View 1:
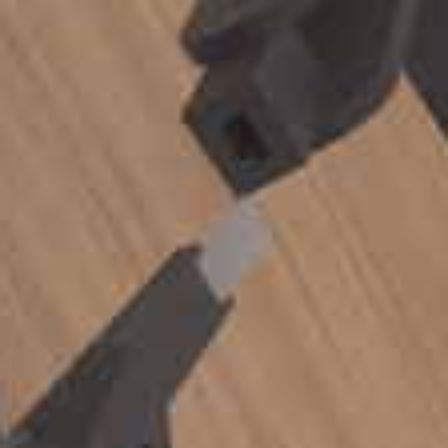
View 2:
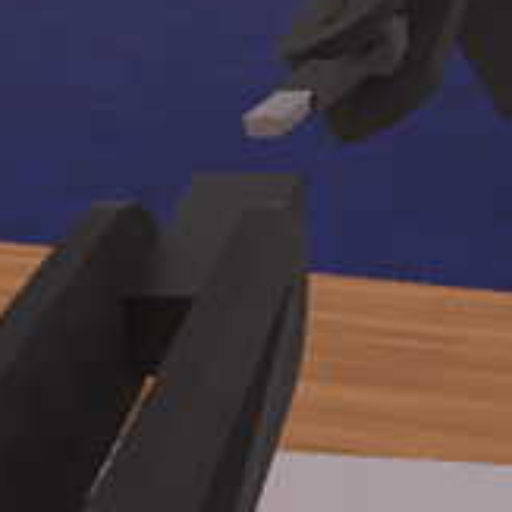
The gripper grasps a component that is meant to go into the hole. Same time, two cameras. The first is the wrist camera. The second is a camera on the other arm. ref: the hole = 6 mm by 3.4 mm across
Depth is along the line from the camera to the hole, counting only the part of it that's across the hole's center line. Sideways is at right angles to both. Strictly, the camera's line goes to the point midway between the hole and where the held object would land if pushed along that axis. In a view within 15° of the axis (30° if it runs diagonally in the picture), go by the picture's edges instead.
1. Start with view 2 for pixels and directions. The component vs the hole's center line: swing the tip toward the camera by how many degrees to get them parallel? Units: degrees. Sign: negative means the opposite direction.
-8

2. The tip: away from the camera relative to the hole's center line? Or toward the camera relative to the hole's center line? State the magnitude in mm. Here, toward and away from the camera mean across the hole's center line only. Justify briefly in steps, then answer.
View 2: tip at (263, 127), hole at (252, 208)
View 1: tip at (249, 219), hole at (244, 140)
Let g be the gap along the axis, d the offset away from view 2's camera, and s the offset to the right in view 2
s ≈ -3.5 mm
In view 2 it looks 9.6 mm out along the axis: 0.55 g - 0.83 d - 0.02 s = 9.6
In view 1 it looks 7.2 mm out along the axis: 0.43 g + 0.89 d - 0.14 s = 7.2
Solving: g = 16.6 mm, d = -0.5 mm
Final answer: Toward, 0.5 mm

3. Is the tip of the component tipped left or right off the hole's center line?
Left

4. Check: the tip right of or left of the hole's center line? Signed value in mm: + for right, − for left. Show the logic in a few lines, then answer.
Tip at (263, 127), hole at (252, 208)
Gap along the axis ≈ 16.7 mm
Pushed straight in, it lands at (226, 193)
Its miss has a component of 30.4 px left
Scale that way ≈ 8.8 px/mm
Offset = 30.4 / 8.8 = 3.5 mm
Final answer: -3.5

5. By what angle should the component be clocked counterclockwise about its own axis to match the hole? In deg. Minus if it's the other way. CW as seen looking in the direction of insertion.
2

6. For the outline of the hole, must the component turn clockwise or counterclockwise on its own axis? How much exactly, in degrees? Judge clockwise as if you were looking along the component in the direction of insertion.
Counterclockwise, 2 deg
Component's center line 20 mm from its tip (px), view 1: (169, 324)
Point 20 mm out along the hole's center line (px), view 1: (211, 221)
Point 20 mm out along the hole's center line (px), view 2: (292, 129)
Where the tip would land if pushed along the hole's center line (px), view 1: (273, 152)
